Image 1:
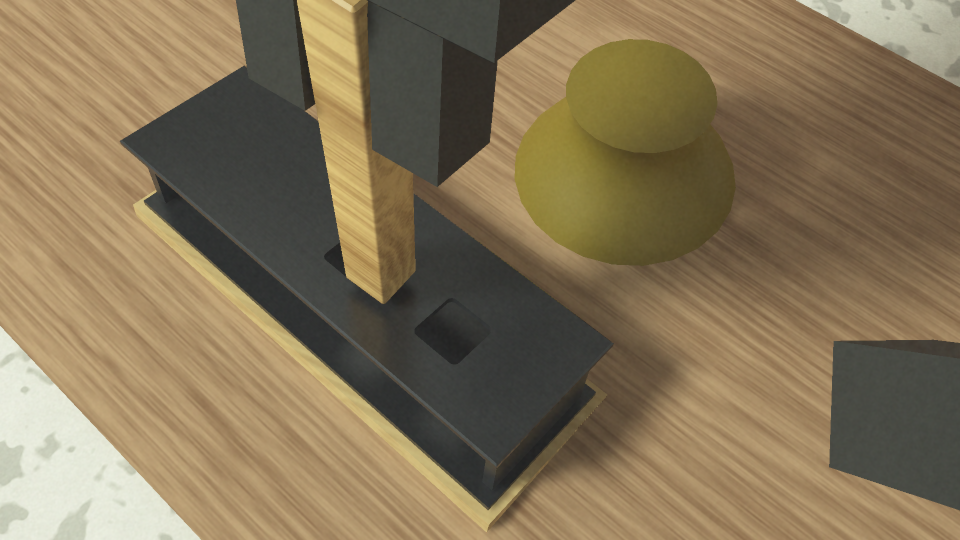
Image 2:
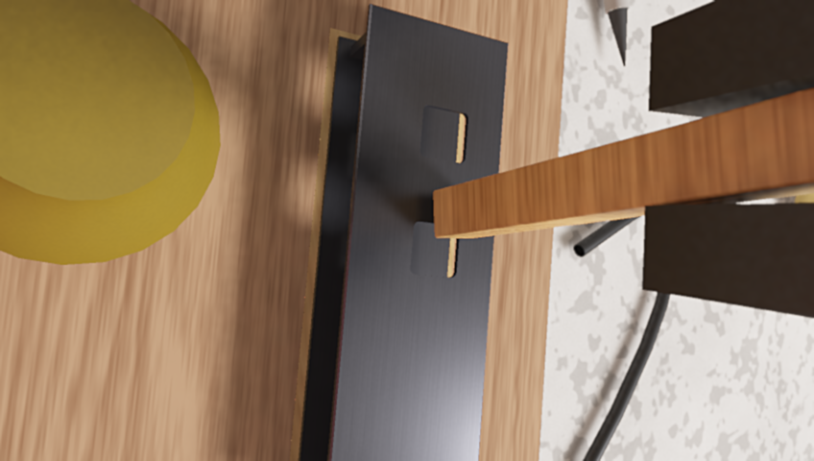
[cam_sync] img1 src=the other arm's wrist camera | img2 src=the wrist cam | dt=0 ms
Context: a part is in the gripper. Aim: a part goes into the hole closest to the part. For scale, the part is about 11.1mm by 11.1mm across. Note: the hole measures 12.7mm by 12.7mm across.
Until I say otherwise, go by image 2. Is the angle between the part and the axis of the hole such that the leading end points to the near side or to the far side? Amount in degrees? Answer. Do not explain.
near side, 6.0°

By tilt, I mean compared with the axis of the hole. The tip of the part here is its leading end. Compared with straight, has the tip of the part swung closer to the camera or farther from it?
closer

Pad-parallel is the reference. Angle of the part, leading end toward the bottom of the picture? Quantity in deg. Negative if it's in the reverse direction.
+6.9

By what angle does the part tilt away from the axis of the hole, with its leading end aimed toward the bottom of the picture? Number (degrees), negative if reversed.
+3.5
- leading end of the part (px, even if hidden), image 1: [381, 274]

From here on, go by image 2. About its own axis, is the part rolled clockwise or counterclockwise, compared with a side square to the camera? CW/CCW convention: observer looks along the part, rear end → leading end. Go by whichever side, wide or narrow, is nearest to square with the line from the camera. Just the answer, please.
clockwise
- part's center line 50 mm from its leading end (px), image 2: [625, 180]
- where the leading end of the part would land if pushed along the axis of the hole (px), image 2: [445, 215]
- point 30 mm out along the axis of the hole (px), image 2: [506, 250]
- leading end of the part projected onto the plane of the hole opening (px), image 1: [381, 282]

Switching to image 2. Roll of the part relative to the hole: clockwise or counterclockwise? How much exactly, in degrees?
counterclockwise, 4.8°

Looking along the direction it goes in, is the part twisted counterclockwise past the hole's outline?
Yes.
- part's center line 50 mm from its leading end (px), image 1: [366, 136]
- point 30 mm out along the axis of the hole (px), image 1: [353, 167]
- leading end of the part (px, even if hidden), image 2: [452, 215]

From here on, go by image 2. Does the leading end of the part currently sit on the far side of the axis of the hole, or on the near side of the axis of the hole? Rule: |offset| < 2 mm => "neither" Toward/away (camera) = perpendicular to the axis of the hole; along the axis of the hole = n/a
far side
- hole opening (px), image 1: [361, 256]
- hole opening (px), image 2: [435, 249]
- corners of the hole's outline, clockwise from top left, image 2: [414, 220], [460, 226], [456, 277], [409, 274]
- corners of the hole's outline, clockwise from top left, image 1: [321, 256], [362, 225], [400, 255], [360, 288]
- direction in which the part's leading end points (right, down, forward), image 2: [-0.51, 0.09, 0.86]

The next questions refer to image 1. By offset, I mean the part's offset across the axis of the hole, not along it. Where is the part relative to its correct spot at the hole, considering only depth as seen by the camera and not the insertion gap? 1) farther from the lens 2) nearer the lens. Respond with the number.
2

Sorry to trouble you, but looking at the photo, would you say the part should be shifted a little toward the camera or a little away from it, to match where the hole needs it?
away

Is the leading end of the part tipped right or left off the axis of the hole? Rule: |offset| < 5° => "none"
none

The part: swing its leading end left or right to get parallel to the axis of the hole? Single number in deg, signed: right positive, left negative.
-1.3
